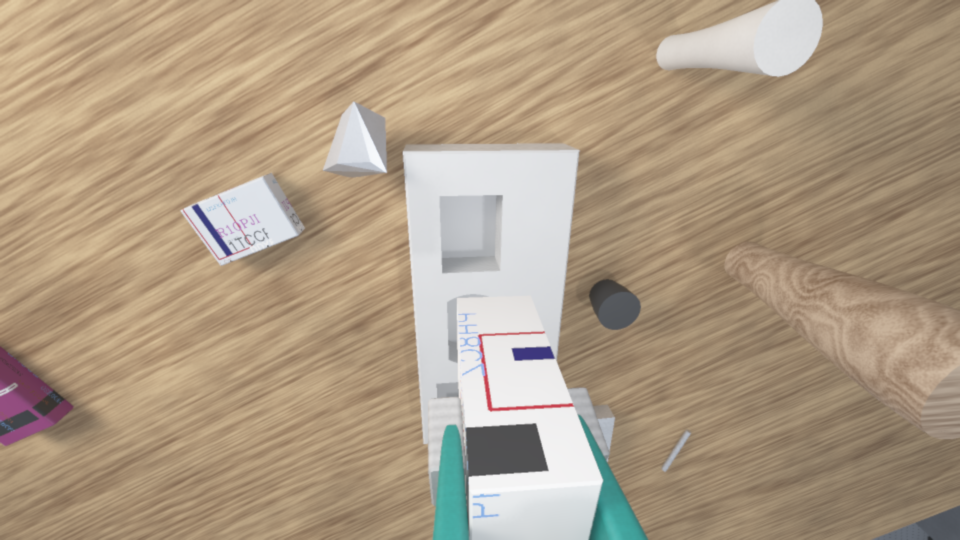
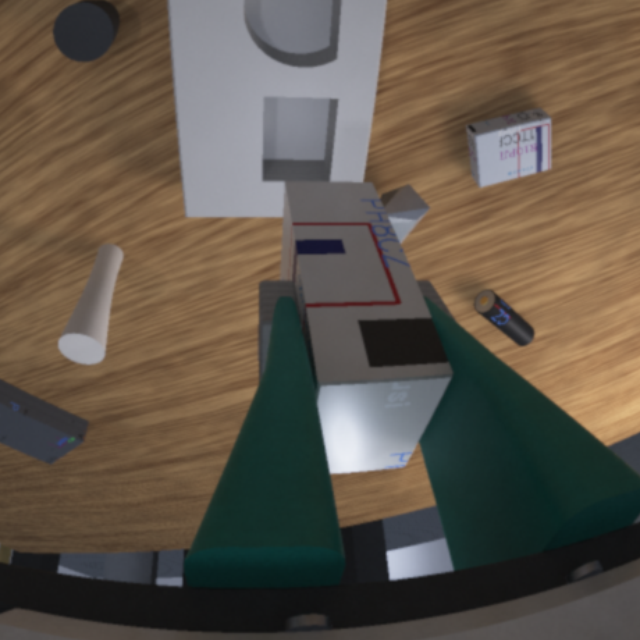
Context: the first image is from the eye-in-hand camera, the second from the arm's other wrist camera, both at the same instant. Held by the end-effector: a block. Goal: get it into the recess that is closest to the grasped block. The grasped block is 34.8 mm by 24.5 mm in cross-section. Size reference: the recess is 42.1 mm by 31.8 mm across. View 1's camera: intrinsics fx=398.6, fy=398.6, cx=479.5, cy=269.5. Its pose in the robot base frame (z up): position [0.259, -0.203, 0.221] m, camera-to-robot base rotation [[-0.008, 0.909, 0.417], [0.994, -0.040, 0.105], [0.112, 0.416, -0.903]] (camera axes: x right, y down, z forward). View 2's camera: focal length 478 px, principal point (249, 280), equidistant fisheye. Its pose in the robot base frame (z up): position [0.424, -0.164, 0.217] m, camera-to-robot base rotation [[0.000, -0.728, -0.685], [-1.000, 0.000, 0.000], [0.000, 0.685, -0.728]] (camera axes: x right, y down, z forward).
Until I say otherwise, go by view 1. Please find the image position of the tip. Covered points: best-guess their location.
(492, 339)
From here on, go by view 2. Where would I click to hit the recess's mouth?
(298, 141)
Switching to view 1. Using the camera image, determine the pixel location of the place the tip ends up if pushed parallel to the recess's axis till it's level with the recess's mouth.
(471, 253)
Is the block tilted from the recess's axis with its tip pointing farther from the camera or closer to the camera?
Closer
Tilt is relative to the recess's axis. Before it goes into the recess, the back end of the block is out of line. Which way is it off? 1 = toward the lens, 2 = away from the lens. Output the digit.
2
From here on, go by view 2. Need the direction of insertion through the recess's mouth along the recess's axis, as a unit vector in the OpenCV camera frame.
[0.00, -0.69, 0.73]
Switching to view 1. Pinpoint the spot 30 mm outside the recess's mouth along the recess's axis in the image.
(477, 257)
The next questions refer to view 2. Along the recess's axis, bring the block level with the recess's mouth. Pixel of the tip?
(300, 121)
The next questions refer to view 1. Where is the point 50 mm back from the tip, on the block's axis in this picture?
(516, 466)
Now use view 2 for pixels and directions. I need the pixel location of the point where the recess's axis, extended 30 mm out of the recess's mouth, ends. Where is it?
(305, 175)
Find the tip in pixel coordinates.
(323, 232)
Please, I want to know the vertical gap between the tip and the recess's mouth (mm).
79.4 mm
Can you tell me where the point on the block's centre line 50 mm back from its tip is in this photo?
(355, 365)
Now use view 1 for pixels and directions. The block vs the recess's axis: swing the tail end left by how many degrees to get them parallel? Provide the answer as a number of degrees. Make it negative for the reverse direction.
-2
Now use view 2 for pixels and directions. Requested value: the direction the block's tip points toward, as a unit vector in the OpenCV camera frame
[-0.03, -0.66, 0.75]
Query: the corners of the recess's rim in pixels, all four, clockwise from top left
(263, 96), (338, 98), (329, 182), (262, 181)
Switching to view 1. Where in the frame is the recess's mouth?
(471, 235)
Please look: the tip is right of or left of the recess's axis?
Left
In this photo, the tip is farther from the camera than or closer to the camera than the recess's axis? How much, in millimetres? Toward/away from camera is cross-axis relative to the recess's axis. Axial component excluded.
Farther, 9.7 mm
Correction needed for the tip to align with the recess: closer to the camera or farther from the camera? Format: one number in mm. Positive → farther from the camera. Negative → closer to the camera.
-9.7
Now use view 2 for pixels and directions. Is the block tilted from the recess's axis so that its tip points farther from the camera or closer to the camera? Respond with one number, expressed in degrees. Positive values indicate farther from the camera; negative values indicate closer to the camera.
2
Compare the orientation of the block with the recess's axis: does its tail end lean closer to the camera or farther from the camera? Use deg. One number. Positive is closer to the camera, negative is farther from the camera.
2
